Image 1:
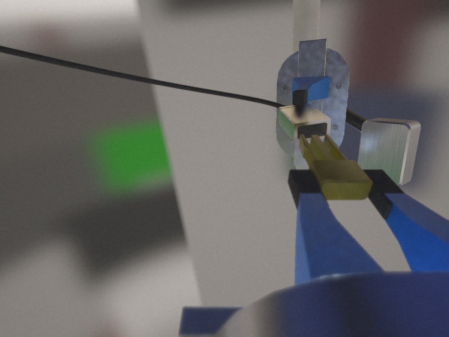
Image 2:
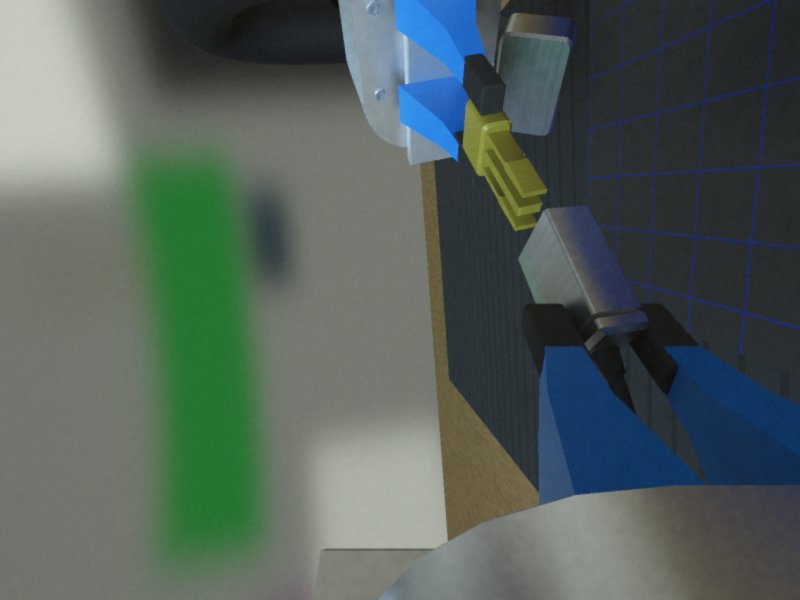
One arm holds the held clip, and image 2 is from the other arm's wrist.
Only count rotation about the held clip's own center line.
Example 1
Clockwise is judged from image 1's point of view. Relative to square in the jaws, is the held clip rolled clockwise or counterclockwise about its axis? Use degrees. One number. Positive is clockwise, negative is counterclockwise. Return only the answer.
0
